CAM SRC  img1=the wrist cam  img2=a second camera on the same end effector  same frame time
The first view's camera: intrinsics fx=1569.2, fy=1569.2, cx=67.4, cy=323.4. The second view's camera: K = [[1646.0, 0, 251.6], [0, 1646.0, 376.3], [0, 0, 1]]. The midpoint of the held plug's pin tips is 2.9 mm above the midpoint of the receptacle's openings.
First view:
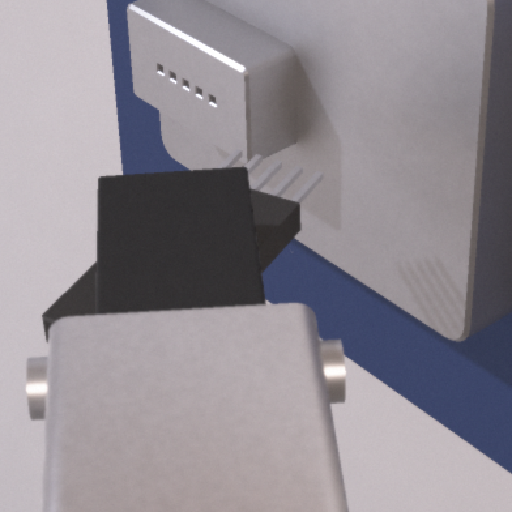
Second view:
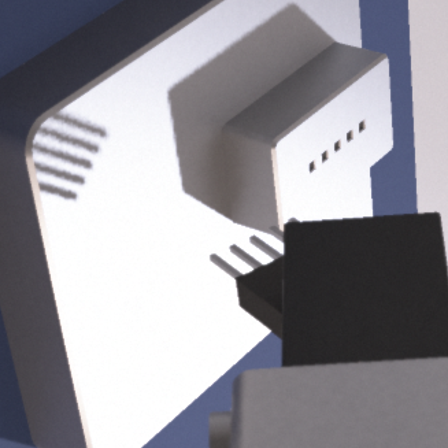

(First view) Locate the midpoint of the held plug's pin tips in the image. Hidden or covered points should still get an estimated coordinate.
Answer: (279, 163)
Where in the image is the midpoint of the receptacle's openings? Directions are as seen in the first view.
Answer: (185, 84)
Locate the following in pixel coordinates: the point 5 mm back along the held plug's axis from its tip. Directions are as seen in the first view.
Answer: (256, 187)
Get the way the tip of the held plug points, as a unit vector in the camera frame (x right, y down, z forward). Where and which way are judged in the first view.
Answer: [0.58, -0.58, 0.58]
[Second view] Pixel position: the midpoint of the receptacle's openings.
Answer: (337, 146)
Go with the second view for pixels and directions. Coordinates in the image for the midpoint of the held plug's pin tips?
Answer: (251, 238)
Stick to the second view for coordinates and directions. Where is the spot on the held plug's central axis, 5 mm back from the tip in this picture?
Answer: (277, 256)
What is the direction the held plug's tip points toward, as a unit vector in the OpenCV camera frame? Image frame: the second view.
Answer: [-0.54, -0.45, 0.71]
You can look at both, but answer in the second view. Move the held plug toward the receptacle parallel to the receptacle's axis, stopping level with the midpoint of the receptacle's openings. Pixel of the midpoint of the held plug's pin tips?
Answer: (230, 231)
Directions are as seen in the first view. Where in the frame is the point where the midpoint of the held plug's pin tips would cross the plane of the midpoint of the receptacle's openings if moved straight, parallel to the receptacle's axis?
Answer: (299, 153)
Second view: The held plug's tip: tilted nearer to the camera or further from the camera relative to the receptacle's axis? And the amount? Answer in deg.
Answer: 17.0° further
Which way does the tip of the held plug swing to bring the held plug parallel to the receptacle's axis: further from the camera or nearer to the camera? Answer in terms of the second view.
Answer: Nearer
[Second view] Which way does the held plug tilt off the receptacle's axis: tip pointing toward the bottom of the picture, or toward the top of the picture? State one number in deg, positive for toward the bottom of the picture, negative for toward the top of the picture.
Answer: -10.6
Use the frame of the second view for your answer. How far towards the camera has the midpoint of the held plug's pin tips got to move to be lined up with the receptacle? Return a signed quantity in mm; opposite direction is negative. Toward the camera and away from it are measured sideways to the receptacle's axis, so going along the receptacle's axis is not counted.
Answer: -16.2
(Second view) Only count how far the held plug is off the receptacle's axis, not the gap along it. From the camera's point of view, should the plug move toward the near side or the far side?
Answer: Toward the far side.
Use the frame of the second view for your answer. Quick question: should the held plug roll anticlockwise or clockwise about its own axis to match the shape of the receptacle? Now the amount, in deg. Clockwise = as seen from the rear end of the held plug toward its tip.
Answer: 0.0°
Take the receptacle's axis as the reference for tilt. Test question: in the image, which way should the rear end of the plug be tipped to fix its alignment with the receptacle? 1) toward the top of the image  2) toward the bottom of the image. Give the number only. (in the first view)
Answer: 1
